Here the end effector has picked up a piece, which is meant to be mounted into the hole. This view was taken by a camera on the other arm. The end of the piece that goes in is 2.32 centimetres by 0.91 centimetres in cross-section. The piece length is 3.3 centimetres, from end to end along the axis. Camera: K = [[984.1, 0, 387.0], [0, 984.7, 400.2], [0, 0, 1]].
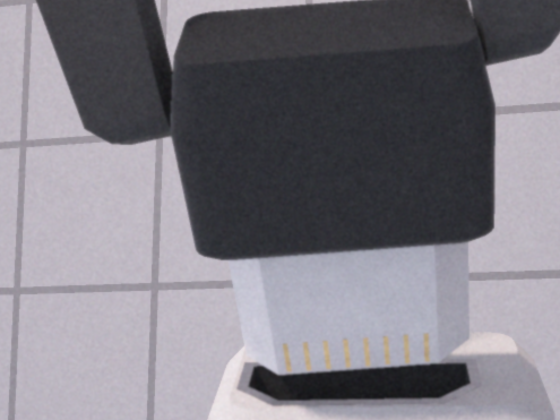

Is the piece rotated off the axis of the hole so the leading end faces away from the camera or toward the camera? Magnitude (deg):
15.0° away
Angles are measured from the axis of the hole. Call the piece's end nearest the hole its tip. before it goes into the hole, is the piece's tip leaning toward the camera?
no
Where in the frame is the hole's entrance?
(359,381)
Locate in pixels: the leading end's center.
(357,343)
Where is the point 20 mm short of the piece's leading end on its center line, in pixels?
(340,167)
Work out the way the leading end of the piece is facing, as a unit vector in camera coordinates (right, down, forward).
[0.06, 0.77, 0.64]
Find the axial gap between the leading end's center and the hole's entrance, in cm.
0.4
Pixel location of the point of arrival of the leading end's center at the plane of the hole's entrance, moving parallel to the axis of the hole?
(358,381)
